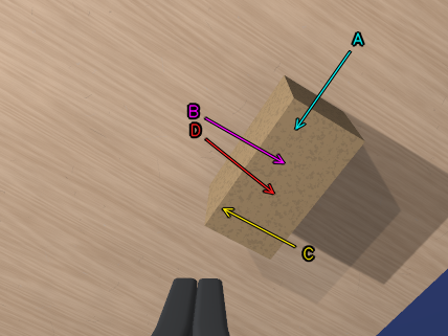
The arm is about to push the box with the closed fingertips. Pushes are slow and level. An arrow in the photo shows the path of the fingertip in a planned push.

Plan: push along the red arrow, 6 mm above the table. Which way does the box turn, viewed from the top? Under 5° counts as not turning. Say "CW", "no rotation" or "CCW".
CCW
